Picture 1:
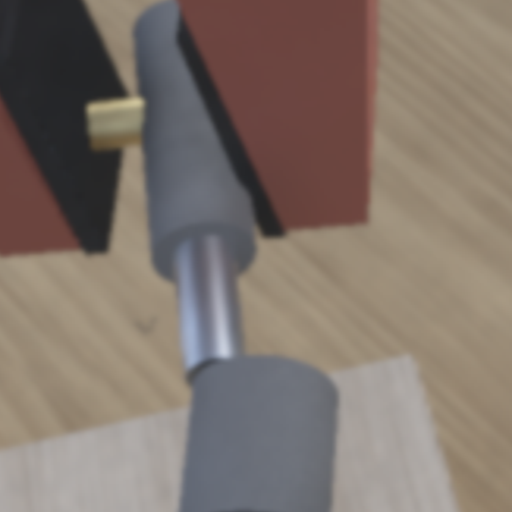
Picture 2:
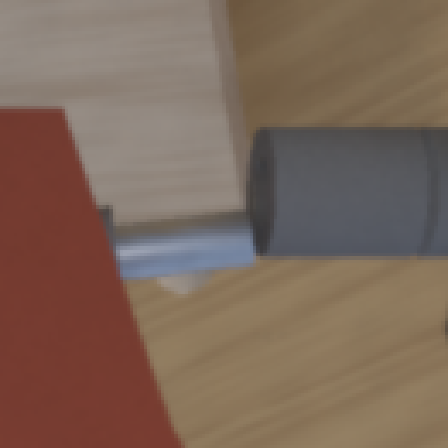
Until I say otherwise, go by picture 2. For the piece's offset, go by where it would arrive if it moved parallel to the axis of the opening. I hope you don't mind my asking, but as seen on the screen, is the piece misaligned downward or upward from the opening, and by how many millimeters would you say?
Downward, 3.2 mm
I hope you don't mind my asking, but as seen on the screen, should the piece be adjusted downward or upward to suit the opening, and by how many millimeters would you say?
Upward, 3.2 mm
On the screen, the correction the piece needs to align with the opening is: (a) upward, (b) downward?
(a) upward
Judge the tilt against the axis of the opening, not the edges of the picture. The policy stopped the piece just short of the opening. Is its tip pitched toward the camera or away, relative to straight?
Its tip is pitched toward the camera.
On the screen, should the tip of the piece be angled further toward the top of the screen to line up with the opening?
No
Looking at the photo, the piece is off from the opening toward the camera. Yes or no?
No
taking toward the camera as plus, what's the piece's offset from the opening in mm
-0.7 mm
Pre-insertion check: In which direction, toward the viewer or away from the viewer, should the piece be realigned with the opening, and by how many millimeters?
Toward the viewer, 0.7 mm
